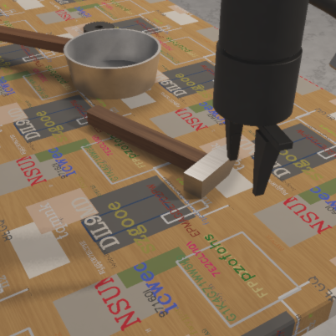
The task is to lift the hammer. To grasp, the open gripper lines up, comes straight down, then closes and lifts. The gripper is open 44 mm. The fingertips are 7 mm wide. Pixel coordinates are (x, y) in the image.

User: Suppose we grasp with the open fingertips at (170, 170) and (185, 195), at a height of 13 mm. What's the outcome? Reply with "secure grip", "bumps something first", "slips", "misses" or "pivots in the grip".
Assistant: misses
